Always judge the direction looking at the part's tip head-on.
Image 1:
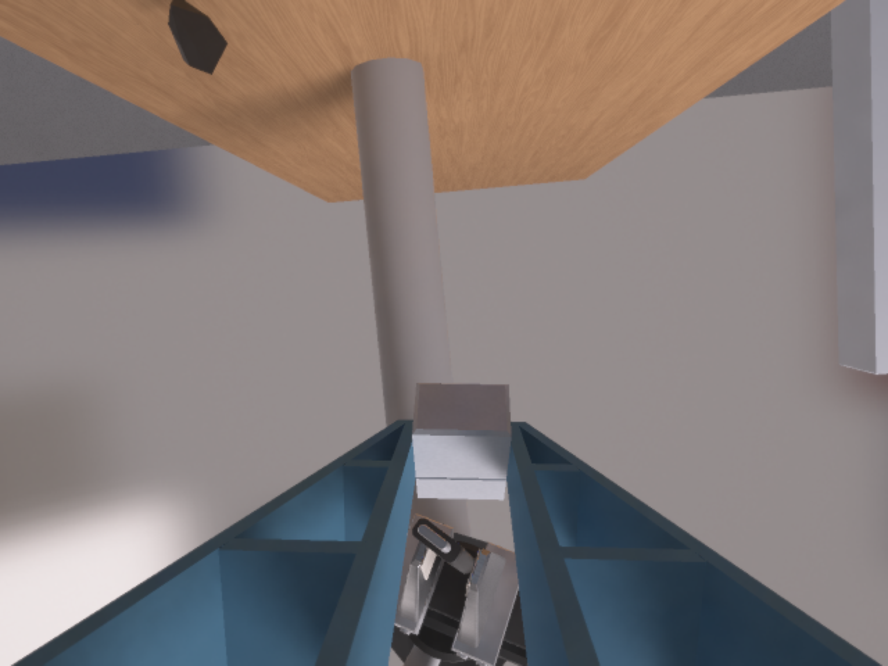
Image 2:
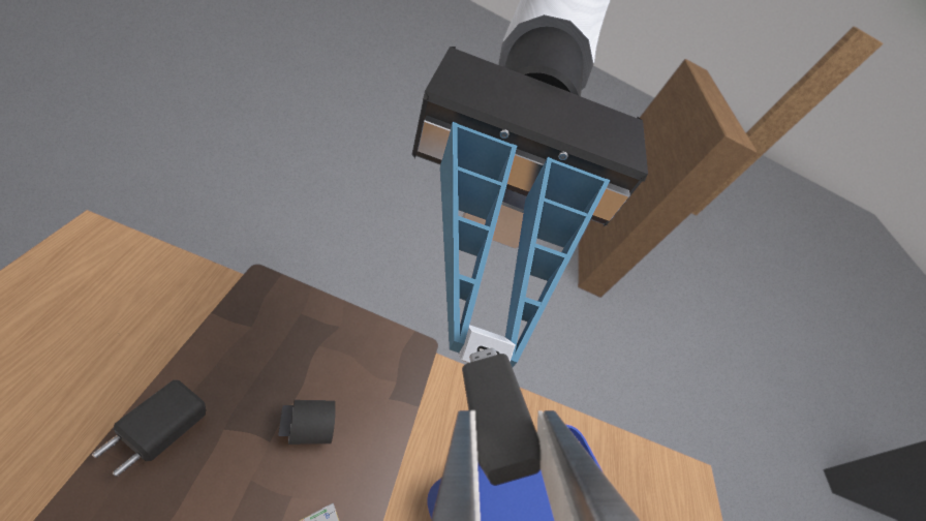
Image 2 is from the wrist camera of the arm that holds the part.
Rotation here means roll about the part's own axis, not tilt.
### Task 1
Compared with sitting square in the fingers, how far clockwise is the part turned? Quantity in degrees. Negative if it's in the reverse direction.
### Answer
+15
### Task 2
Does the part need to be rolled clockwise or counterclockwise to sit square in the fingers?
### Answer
counterclockwise
